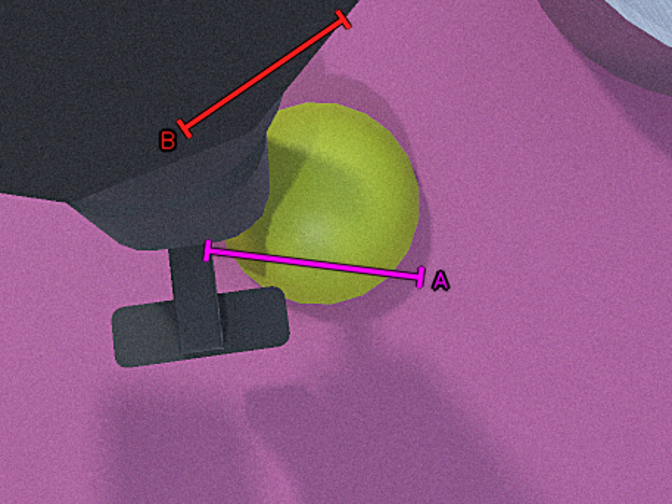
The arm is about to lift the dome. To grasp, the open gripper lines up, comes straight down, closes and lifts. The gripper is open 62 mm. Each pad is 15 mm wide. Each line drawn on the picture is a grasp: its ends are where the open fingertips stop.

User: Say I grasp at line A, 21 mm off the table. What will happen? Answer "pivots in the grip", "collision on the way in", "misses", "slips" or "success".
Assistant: slips
